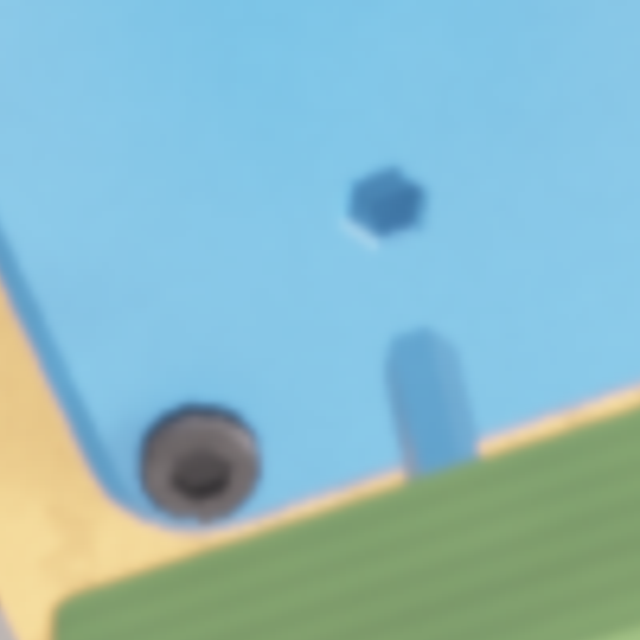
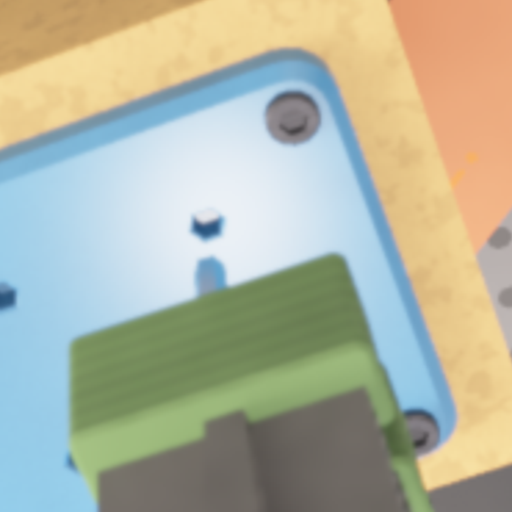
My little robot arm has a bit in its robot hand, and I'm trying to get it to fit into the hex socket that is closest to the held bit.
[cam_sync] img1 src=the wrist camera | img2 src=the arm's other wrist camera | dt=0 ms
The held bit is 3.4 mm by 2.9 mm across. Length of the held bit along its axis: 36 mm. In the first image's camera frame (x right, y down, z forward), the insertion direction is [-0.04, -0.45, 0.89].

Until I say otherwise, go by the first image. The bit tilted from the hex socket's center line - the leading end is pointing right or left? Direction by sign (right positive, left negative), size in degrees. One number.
-1

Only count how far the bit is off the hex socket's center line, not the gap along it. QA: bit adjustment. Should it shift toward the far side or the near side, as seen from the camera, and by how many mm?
Near side, 1.4 mm

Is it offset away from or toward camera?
Away

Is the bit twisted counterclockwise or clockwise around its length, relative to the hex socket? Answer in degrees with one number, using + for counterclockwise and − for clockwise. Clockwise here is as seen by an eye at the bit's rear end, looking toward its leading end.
-3
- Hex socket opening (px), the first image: (384, 207)
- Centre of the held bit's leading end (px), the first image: (419, 356)
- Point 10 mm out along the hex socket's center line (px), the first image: (403, 315)
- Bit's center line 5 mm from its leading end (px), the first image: (433, 419)
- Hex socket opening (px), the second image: (208, 225)
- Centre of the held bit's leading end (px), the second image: (209, 268)
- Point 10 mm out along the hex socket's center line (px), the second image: (214, 272)
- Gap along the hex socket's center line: 11.3 mm
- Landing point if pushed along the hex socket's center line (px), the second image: (202, 214)
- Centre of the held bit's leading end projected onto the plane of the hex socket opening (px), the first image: (397, 232)
